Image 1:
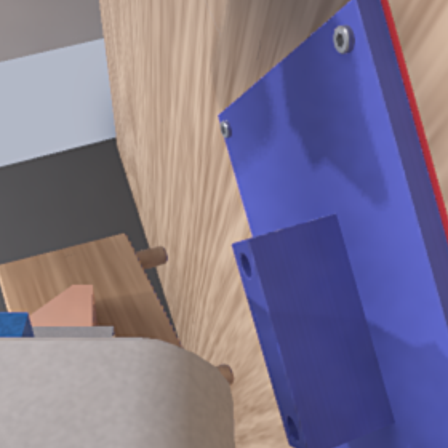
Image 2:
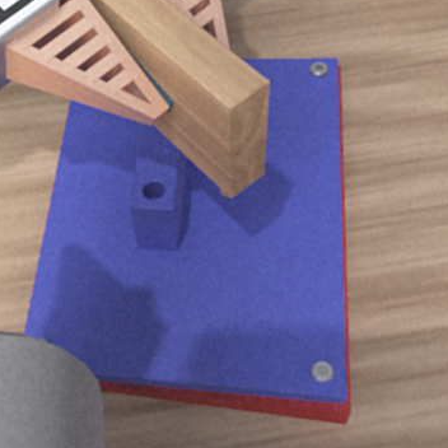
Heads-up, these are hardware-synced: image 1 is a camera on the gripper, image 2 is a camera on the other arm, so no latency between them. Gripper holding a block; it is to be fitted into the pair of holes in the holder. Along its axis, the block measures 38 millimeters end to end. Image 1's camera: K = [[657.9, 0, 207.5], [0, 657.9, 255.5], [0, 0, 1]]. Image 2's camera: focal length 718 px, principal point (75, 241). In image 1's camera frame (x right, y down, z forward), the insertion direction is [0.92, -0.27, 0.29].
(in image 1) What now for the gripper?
Roll the block 43.6° clockwise, as seen from its back end. Move the block 13.0 mm down in the image and 4.3 mm closer to the camera. Then slide it straight in.

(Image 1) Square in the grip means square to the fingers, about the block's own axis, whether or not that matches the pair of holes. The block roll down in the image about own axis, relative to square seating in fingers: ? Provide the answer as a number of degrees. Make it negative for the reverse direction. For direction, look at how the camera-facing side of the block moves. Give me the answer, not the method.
4.1
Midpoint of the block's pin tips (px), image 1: (195, 308)
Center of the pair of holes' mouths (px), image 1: (268, 347)
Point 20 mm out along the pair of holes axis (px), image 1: (182, 377)
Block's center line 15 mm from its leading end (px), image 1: (130, 328)
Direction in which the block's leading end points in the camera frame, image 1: [0.92, -0.25, 0.31]
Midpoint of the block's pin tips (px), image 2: (178, 141)
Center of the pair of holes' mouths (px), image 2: (160, 130)
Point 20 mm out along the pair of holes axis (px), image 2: (154, 78)
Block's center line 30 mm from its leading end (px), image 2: (167, 52)
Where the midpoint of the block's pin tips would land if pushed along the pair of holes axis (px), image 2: (180, 169)
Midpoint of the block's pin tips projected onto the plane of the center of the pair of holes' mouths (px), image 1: (243, 293)
